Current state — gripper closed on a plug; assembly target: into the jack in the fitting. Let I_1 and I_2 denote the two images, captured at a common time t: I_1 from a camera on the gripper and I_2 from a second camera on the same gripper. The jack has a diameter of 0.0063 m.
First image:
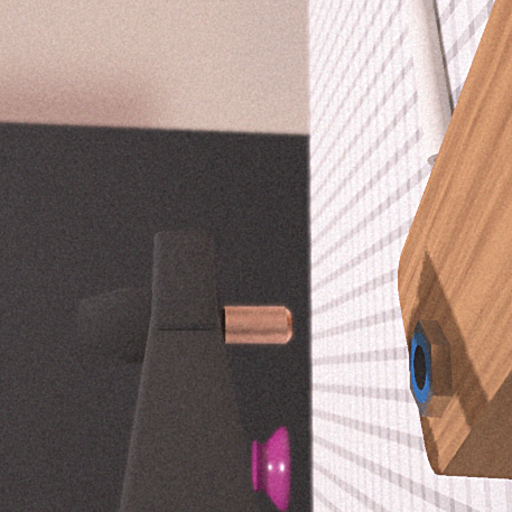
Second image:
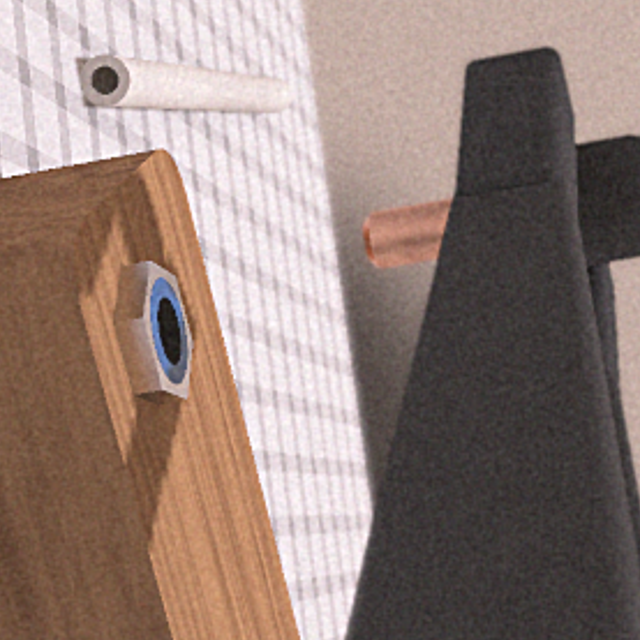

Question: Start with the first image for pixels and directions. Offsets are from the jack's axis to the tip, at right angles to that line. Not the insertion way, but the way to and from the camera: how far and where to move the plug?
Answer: 6 mm closer to the camera
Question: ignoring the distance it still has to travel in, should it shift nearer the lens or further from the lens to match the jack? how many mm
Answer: nearer the lens, 6 mm
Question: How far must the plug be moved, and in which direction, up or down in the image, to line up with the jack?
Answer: 5 mm down
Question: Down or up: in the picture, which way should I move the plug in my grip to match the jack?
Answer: down
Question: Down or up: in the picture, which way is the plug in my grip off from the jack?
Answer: up
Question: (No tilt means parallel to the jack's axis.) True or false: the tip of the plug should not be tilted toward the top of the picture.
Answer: True
